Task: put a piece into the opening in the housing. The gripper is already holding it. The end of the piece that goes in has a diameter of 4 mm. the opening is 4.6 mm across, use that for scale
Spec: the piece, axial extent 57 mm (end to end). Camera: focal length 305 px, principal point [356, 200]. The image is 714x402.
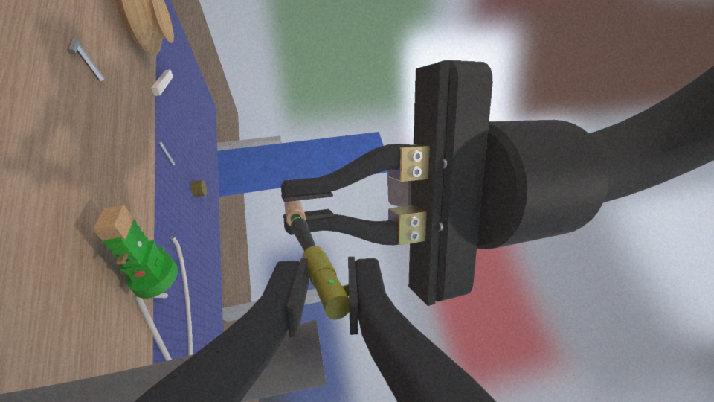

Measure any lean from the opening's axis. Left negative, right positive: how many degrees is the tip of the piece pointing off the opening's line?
-5°
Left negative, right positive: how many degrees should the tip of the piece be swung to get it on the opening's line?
5°
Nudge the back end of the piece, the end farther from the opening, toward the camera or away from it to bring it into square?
Toward the camera
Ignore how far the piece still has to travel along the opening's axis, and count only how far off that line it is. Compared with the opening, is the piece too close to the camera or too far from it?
Too close
